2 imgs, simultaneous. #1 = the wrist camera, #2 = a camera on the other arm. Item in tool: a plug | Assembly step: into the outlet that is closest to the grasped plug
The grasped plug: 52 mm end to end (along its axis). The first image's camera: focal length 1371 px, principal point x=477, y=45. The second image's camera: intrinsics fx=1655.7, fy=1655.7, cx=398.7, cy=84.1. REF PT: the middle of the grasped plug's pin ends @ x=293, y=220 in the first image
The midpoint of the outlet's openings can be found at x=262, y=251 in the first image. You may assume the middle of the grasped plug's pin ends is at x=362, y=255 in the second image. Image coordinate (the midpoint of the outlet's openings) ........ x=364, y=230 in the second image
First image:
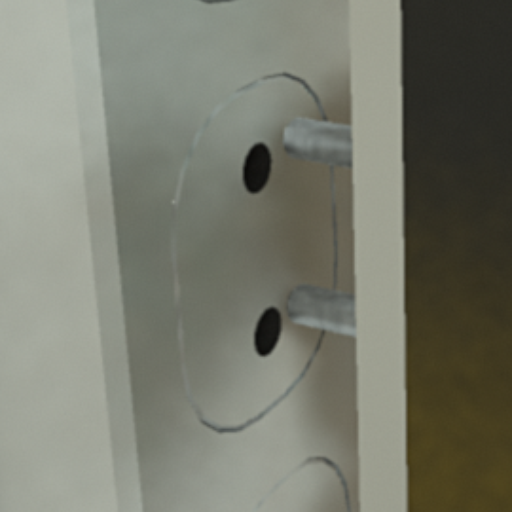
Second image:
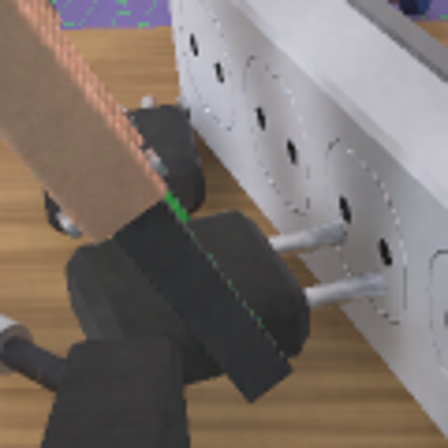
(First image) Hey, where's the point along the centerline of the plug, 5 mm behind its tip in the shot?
x=332, y=228
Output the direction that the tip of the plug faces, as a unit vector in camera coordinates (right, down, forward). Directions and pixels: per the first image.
[-0.90, -0.11, 0.43]
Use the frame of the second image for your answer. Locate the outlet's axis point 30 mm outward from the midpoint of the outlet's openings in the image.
x=211, y=272
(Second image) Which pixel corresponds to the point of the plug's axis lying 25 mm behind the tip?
x=235, y=287
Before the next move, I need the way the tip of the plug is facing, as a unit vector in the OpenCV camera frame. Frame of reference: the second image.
[0.91, -0.19, 0.36]
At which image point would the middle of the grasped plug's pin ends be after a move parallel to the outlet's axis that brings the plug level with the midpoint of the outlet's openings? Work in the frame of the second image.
x=370, y=253
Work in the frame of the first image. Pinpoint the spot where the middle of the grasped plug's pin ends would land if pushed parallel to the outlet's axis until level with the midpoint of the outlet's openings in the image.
x=280, y=218
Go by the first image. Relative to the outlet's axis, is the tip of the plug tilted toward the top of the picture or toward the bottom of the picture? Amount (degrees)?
1° up
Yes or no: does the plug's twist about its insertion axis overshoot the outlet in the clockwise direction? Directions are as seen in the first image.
Yes
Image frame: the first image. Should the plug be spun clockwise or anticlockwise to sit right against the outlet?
anticlockwise
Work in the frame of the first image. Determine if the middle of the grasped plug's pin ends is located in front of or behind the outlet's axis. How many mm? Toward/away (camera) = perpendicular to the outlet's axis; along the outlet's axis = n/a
2 mm behind
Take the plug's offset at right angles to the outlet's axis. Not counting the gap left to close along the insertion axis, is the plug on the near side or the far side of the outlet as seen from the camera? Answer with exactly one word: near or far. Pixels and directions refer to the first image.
far
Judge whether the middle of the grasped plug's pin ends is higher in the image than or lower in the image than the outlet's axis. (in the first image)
higher
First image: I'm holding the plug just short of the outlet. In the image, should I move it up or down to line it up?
down
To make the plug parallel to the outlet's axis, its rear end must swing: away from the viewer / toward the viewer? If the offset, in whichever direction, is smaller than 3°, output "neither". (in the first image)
neither
